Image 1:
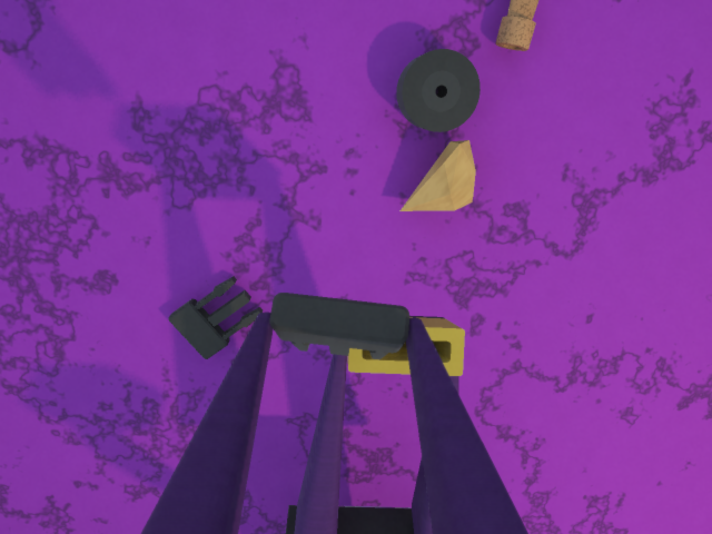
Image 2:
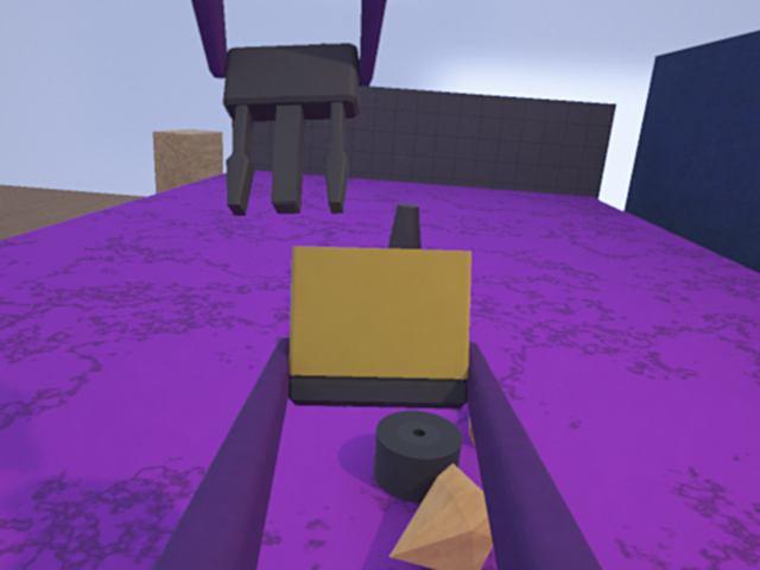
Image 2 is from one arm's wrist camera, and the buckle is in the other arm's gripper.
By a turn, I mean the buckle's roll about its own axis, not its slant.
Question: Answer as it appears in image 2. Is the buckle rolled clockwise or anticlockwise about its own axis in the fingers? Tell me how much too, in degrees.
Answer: Anticlockwise, 5 deg

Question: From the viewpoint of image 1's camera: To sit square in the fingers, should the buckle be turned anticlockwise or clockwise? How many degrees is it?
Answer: Anticlockwise, 5 deg

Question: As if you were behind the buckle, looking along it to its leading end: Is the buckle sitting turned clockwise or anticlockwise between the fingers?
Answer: Clockwise

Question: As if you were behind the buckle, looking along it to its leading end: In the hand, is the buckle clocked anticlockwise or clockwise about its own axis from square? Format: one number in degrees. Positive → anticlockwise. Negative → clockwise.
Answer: -5
